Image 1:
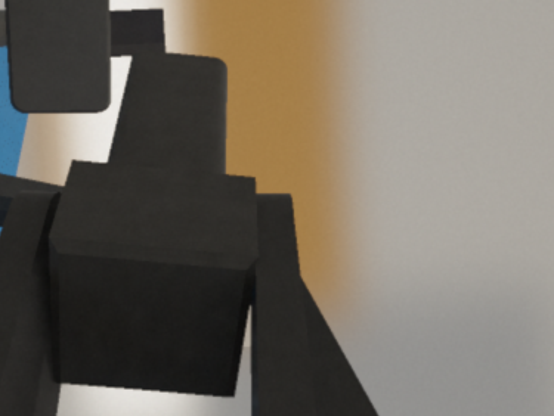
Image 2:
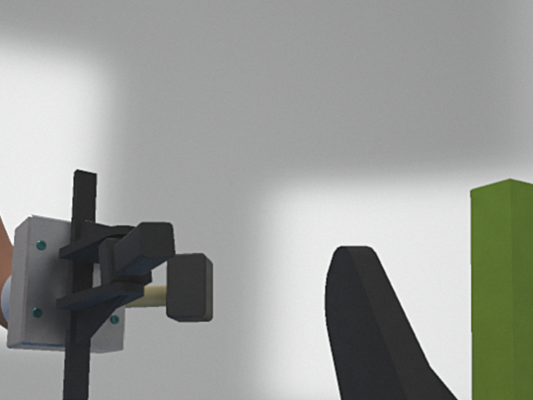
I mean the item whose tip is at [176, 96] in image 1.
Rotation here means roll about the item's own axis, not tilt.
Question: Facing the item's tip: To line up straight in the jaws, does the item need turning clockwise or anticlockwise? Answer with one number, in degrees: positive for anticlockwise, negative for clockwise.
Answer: -6
